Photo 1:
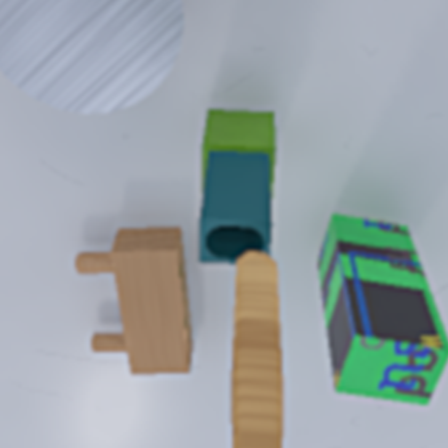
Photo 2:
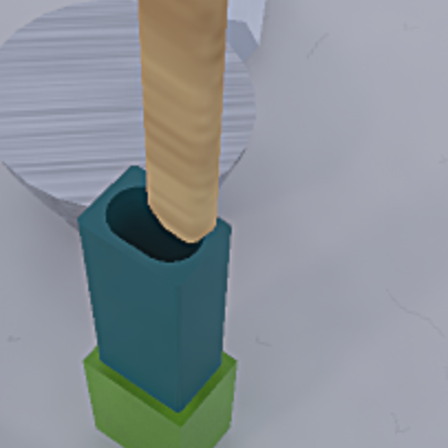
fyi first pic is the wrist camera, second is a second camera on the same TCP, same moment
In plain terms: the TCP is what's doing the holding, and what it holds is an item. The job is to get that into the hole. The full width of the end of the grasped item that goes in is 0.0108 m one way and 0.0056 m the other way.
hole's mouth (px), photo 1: (234,242)
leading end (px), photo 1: (256,257)
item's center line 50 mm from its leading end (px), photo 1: (257,397)
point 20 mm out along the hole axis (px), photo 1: (232,287)
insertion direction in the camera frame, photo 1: [0.00, -0.51, 0.86]
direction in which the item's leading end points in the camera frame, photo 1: [0.00, -0.51, 0.86]
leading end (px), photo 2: (182,227)
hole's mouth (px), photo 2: (155,223)
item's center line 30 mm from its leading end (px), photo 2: (182,66)
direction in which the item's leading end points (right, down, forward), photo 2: [-0.10, 0.40, 0.91]
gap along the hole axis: 5.1 mm
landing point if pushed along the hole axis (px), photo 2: (182,248)
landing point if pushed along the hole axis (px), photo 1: (256,247)
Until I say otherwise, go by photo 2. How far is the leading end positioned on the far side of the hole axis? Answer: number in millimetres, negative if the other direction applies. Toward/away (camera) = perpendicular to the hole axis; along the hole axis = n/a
-4.5
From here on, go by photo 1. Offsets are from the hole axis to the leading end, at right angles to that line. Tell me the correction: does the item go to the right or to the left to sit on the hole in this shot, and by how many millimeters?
To the left, 5.9 millimeters
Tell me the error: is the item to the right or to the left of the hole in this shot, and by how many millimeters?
To the right, 5.9 millimeters
